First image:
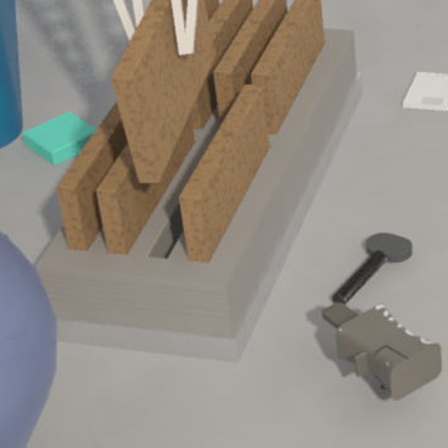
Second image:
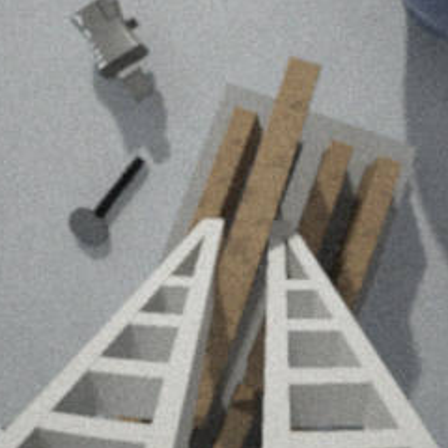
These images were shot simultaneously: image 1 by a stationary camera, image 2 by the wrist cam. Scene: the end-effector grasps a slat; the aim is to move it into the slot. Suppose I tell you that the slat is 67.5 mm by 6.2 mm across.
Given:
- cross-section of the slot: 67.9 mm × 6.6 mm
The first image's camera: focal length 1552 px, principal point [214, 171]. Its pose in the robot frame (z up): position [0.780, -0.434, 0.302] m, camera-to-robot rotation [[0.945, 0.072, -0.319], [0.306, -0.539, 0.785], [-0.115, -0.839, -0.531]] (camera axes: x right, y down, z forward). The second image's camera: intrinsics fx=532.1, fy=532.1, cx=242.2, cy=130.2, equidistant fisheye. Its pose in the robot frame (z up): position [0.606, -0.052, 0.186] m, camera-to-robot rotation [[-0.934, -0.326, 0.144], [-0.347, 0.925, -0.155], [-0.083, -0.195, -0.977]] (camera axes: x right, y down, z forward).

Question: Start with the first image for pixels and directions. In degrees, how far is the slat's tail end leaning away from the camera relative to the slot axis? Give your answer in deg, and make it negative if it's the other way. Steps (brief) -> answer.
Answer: Leading end at [179, 115]
30 mm back along its center line: [159, 36]
If it were straight, that would be at [167, 31]
The difference has a component of 3.6 px nearer to the camera
At about 1.49 px/mm, that's 3.6 / 1.49 = 2.4 mm
Its tail end leans asin(2.4 / 30) = 5° that way, so its leading end points further from the camera
=> -5
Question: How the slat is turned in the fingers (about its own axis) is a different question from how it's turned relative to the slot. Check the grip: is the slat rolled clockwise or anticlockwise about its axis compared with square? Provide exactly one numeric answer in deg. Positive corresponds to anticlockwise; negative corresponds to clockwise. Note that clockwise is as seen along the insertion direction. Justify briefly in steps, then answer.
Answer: Across its leading end, its midline runs from [170, 115] to [189, 115]
Square in the fingers, that would run from [170, 117] to [189, 114]
So it's rolled about 17° clockwise
=> -17
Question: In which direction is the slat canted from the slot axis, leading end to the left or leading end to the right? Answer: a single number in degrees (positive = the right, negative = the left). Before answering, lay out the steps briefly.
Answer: Leading end at [179, 115]
30 mm back along its center line: [159, 36]
If it were straight, that would be at [167, 31]
The difference has a component of 8.0 px to the left
At about 3.3 px/mm, that's 8.0 / 3.3 = 2.4 mm
Its tail end leans asin(2.4 / 30) = 5° that way, so its leading end points to the right
=> 5
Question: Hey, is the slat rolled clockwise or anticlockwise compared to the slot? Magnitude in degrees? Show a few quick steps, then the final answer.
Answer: Across its leading end, its midline runs from [170, 115] to [189, 115]
Matched to the slot, that would run from [170, 115] to [188, 116]
So it's rolled about 2° anticlockwise
=> 2° anticlockwise
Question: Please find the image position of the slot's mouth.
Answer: [191, 195]
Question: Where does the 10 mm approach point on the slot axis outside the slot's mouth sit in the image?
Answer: [188, 170]
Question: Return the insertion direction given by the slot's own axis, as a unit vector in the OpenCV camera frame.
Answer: [0.12, 0.84, 0.53]
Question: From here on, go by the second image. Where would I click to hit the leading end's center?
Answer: [247, 250]
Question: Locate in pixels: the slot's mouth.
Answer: [254, 247]
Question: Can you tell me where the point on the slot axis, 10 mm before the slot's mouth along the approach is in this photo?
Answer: [252, 248]
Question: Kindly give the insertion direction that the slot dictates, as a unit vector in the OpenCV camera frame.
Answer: [0.08, 0.19, 0.98]
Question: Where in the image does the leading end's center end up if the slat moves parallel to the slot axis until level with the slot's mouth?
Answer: [255, 247]
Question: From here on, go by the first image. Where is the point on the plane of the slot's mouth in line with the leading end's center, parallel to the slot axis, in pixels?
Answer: [191, 195]
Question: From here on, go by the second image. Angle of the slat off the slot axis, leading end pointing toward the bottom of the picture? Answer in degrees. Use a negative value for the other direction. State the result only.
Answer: 5
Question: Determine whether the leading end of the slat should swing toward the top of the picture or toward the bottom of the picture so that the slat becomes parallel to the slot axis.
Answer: up
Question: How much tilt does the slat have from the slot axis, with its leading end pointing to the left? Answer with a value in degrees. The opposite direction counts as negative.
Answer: 4
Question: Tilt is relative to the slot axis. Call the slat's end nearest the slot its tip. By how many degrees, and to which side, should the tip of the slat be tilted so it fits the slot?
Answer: 4° to the right
